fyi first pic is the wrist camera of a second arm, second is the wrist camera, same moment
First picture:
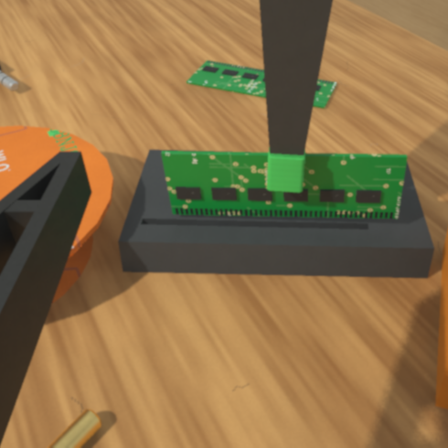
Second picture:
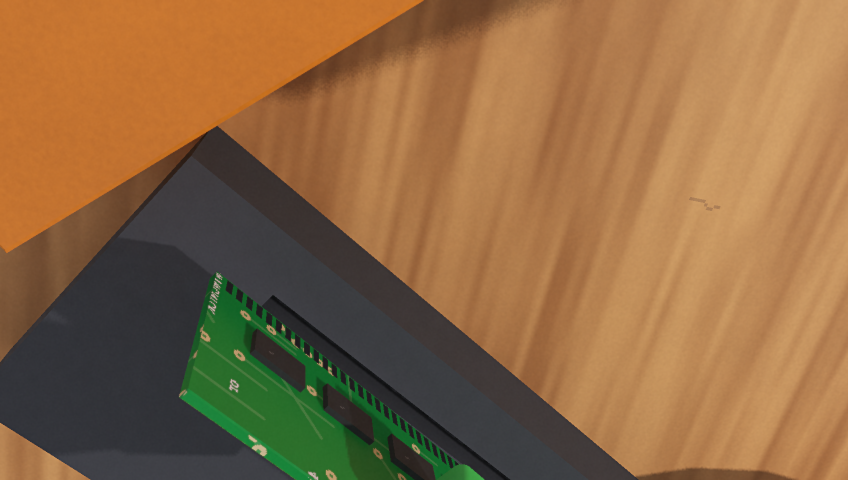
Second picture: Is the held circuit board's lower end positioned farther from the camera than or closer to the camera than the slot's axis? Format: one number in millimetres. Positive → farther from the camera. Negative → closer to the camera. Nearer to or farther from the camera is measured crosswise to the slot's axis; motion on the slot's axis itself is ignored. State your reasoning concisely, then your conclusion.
The second picture: leading end at x=416, y=435, slot at x=462, y=452
The first picture: leading end at x=284, y=215, slot at x=255, y=223
Let g be the gap along the axis, d the offset away from the second picture's camera, and s the offset to the right in the second picture
s ≈ -7.9 mm
In the second picture it looks -3.7 mm out along the axis: 0.64 g + 0.77 d + 0.03 s = -3.7
In the first picture it looks 11.7 mm across the axis (right is positive): -0.71 d - 0.7 s = 11.7
Solving: g = 5.0 mm, d = -8.7 mm
So: -8.7
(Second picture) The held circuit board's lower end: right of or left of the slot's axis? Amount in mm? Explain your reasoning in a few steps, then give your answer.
Leading end at x=416, y=435, slot at x=462, y=452
Gap along the axis ≈ 4.9 mm
Pushed straight in, it lands at x=416, y=417
Its miss has a component of 43.5 px left
Scale that way ≈ 5.5 px/mm
Offset = 43.5 / 5.5 = 7.9 mm
So: 7.9 mm left
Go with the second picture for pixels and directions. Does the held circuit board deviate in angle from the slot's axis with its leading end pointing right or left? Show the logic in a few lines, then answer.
Leading end at x=416, y=435
10 mm back along its center line: x=424, y=471
If it were straight, that would be at x=417, y=474
The difference has a component of 6.9 px right
At about 6.14 px/mm, that's 6.9 / 6.14 = 1.1 mm
Its back end leans asin(1.1 / 10) = 6° that way, so its leading end points left
So: Left
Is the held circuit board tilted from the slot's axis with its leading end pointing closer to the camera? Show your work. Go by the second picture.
Leading end at x=416, y=435
10 mm back along its center line: x=424, y=471
If it were straight, that would be at x=417, y=474
The difference has a component of 2.0 px closer to the camera
At about 4.82 px/mm, that's 2.0 / 4.82 = 0.4 mm
Its back end leans asin(0.4 / 10) = 2° that way, so its leading end points farther from the camera
So: No
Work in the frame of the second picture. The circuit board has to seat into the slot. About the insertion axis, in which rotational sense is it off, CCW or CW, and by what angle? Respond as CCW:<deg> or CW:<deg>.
CW:2
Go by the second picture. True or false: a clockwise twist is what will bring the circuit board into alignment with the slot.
False
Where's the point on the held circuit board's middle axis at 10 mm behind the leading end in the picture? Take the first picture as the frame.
x=284, y=198
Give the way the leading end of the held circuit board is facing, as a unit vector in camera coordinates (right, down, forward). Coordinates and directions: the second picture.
[-0.14, -0.37, 0.92]
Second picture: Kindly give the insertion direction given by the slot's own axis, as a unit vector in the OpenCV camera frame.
[-0.03, -0.42, 0.91]
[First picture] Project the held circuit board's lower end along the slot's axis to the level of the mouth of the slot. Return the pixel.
x=284, y=224
